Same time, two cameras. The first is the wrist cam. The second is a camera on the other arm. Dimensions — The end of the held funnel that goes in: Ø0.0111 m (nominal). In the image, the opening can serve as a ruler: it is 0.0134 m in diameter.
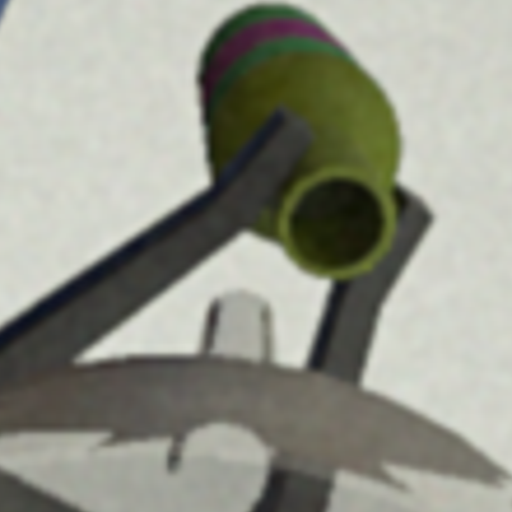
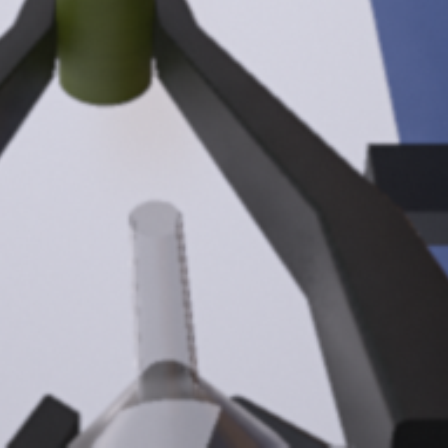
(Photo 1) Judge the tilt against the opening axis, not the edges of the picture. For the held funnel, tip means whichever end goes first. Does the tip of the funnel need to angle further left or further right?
Further left
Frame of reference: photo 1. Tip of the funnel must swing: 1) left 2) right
1
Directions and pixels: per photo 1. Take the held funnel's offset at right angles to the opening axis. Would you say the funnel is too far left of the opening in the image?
Yes
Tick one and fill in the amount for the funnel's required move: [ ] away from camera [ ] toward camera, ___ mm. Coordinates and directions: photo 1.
Toward camera, 2.4 mm
